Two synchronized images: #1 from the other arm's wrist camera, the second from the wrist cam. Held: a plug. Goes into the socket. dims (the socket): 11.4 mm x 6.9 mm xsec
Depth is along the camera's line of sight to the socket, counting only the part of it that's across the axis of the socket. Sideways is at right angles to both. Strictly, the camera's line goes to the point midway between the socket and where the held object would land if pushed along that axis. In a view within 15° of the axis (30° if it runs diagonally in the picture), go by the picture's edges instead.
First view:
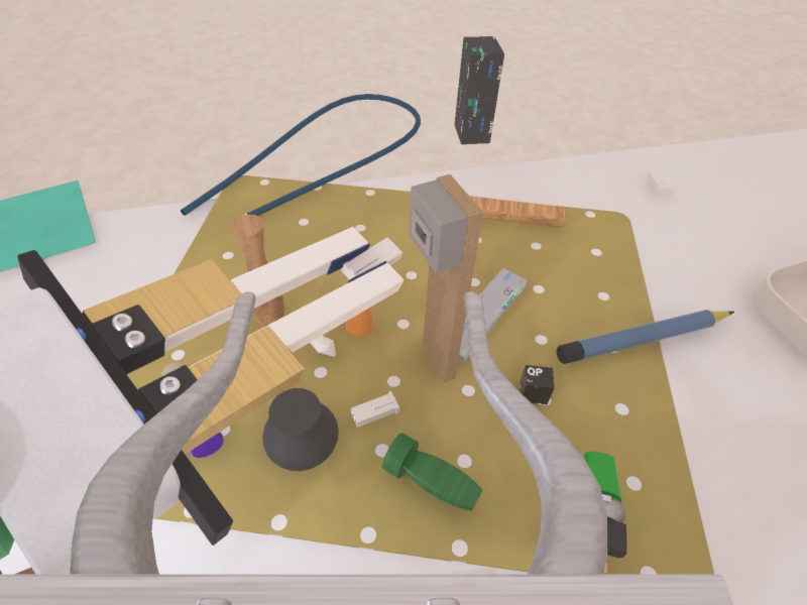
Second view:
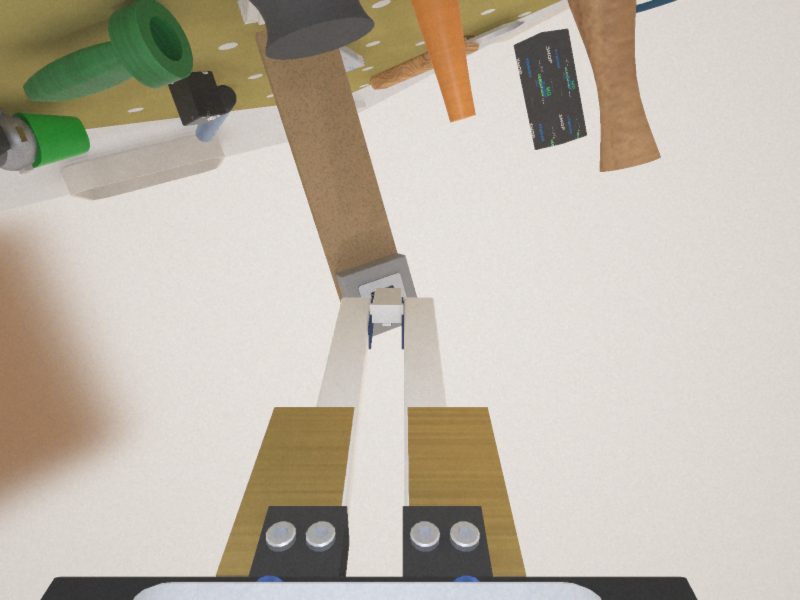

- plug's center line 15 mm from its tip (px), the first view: (370, 263)
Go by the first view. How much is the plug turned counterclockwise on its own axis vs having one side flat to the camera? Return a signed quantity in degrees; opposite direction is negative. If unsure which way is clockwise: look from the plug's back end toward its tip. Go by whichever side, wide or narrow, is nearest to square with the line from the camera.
22
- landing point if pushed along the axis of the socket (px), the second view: (379, 290)
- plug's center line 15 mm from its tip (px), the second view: (387, 304)
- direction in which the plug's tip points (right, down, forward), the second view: [0.00, -0.25, 0.97]
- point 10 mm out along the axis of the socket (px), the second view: (390, 299)
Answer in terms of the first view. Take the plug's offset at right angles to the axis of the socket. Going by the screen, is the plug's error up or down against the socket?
The error is down on the screen.
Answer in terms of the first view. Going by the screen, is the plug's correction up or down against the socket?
The correction is up on the screen.
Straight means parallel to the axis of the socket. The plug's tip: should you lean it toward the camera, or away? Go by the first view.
toward
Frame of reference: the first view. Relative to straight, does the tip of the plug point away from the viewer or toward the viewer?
away
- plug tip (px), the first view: (394, 248)
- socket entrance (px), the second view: (383, 295)
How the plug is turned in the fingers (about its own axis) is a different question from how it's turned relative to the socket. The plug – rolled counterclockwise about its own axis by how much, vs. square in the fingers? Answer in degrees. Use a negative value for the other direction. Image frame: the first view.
0
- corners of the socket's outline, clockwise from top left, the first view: (415, 220), (426, 235), (425, 245), (415, 231)
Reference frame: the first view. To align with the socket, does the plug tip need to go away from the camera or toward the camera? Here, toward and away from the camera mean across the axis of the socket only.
toward
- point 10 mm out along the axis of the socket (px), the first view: (402, 238)
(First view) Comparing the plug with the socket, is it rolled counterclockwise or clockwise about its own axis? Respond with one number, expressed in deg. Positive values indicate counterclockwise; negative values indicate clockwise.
-16
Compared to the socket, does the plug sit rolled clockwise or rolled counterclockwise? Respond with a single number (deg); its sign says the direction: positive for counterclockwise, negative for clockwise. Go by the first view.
-16
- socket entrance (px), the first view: (420, 233)
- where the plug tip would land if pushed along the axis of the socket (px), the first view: (421, 239)
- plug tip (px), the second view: (388, 295)
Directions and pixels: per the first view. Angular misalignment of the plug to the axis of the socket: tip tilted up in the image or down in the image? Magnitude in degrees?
14° up
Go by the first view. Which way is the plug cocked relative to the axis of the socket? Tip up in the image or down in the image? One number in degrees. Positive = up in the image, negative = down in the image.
14
